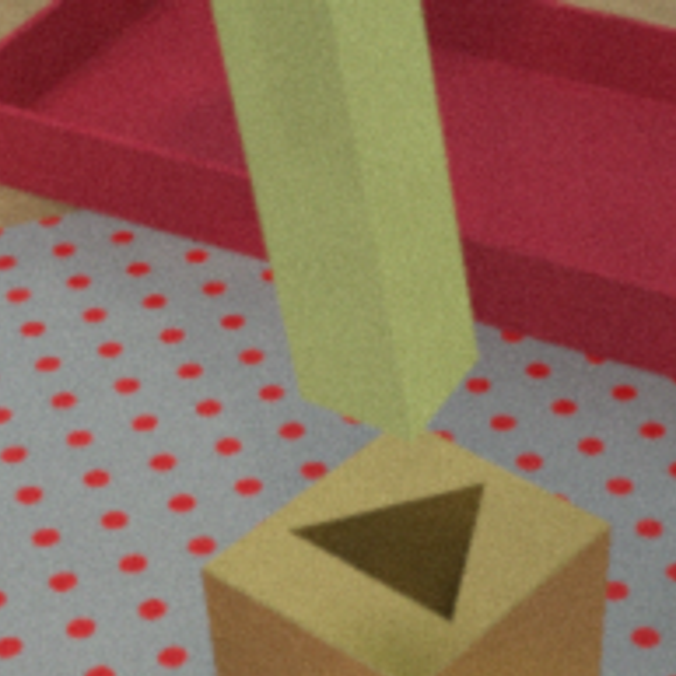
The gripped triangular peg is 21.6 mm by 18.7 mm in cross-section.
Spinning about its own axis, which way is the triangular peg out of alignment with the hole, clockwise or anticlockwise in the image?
It's out clockwise.
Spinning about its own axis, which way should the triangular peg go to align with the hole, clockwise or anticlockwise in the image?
It should go anticlockwise.
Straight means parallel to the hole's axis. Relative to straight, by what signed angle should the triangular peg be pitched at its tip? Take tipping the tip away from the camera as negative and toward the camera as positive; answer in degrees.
-13.1°
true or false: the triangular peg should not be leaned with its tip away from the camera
false
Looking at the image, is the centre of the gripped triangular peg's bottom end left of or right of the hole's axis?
left
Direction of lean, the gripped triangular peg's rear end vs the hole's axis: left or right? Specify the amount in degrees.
8.5 deg left
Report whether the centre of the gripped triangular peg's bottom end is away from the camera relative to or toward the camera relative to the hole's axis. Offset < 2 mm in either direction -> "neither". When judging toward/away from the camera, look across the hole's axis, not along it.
neither
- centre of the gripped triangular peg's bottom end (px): (397, 398)
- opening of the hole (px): (408, 543)
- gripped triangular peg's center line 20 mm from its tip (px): (364, 229)
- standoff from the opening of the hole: 2.14 cm
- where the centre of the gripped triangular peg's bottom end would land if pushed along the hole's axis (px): (401, 540)
